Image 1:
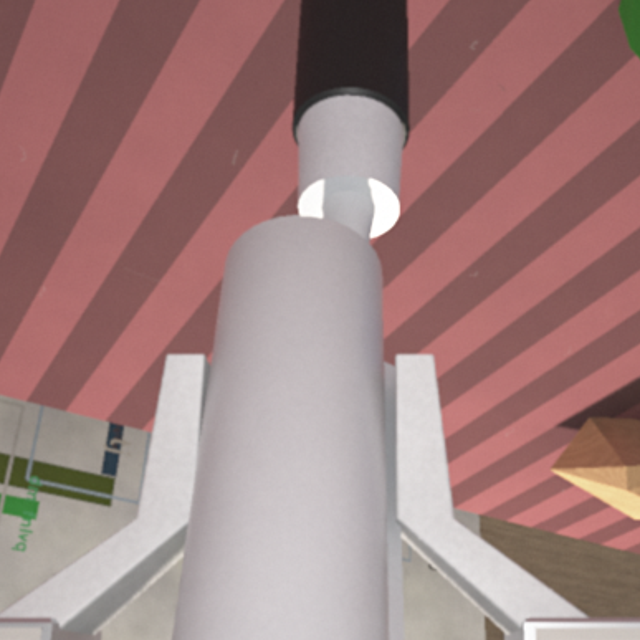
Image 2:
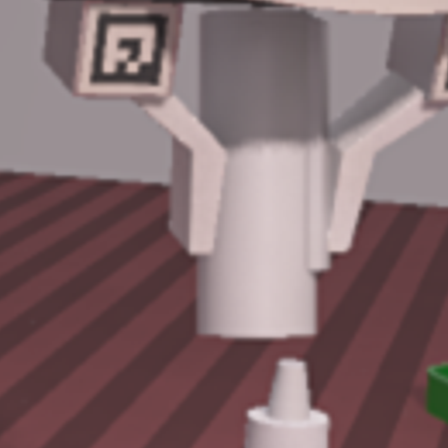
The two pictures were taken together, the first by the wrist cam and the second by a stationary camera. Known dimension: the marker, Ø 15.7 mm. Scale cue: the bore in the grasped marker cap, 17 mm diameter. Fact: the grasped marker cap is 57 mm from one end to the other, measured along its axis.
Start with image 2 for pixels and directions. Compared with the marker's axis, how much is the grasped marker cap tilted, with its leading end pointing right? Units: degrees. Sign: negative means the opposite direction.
4

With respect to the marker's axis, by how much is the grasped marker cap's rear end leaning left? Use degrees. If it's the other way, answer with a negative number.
4

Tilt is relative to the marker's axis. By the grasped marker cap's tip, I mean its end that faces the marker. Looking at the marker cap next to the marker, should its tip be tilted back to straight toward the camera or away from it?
Its tip should be tilted back away from the camera.

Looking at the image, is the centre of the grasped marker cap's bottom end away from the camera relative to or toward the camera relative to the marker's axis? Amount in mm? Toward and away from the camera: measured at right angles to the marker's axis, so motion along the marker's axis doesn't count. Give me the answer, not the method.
away, 1.0 mm
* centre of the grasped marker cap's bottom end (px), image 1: (303, 274)
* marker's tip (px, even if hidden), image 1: (347, 263)
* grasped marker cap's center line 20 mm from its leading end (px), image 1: (296, 392)
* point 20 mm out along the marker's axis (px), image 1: (343, 392)
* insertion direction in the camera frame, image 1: [0.00, -0.85, 0.52]
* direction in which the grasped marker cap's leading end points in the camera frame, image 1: [-0.02, -0.74, 0.68]
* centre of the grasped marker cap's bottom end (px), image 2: (256, 335)
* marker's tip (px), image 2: (291, 363)
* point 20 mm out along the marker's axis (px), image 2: (298, 251)
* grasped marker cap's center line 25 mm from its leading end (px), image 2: (256, 193)
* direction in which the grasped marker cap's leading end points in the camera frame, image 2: [0.00, 1.00, -0.05]
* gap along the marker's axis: 4.4 mm
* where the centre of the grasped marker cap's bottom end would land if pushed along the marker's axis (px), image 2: (255, 360)
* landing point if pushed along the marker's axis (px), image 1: (305, 247)
